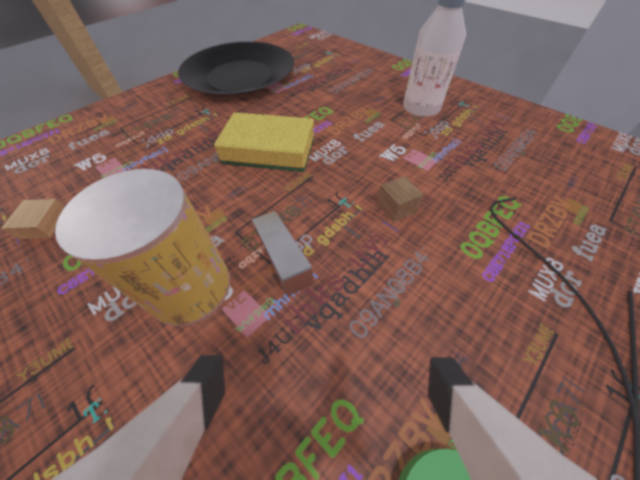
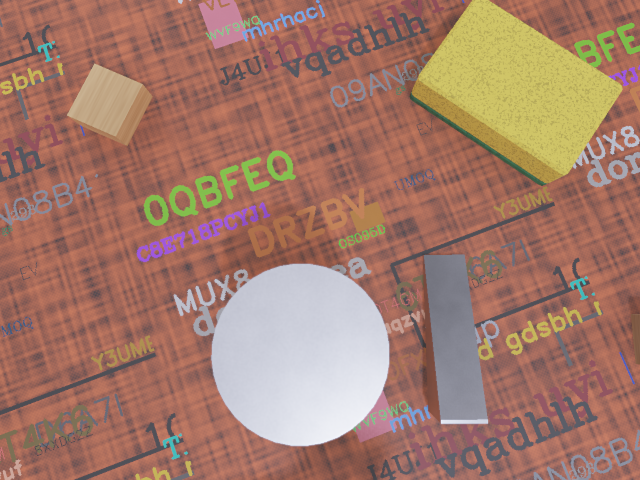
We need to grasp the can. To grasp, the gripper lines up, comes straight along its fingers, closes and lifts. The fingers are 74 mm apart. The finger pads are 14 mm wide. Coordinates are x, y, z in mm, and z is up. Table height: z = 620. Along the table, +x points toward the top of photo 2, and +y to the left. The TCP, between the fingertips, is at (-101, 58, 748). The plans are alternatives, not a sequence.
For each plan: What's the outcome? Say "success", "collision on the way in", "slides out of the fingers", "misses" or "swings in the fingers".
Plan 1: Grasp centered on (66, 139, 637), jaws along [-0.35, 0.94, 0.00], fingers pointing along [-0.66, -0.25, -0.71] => slides out of the fingers
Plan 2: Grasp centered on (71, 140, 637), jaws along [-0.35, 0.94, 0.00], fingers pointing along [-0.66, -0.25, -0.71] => slides out of the fingers
